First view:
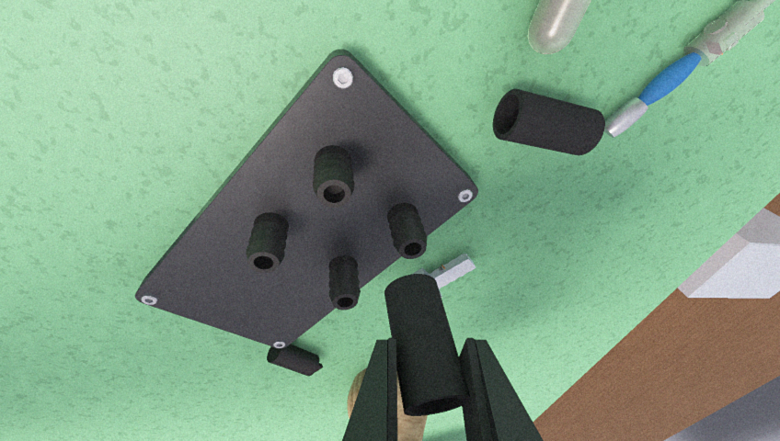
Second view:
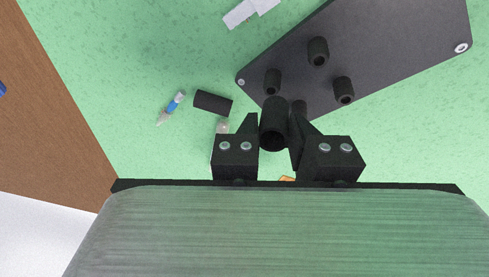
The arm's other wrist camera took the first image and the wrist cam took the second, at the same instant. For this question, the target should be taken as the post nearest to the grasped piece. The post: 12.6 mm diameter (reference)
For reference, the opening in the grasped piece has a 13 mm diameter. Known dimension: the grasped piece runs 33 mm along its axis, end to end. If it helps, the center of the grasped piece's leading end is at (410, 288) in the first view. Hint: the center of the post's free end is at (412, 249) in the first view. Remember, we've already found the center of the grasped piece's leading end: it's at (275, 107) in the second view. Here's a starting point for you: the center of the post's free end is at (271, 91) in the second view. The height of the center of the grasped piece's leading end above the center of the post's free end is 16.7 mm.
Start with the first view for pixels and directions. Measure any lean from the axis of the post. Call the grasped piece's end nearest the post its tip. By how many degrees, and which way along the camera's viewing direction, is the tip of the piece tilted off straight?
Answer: 9° toward the camera
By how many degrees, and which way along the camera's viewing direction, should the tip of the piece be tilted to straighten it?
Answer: 9° away from the camera
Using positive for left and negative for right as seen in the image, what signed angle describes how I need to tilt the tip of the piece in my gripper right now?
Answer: 2°
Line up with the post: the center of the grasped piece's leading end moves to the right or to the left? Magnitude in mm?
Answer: right, 4.2 mm
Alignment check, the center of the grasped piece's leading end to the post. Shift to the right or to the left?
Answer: right
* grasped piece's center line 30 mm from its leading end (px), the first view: (434, 393)
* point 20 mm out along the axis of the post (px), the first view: (426, 294)
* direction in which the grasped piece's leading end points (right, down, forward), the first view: [-0.16, -0.73, 0.67]
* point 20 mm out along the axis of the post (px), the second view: (268, 110)
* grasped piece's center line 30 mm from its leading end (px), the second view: (272, 136)
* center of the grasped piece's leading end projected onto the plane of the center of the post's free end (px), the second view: (277, 91)
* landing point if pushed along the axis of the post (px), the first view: (401, 251)
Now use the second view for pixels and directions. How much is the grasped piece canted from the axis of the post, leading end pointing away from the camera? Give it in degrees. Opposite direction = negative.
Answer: 9
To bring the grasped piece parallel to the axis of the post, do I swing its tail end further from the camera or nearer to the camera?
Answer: further
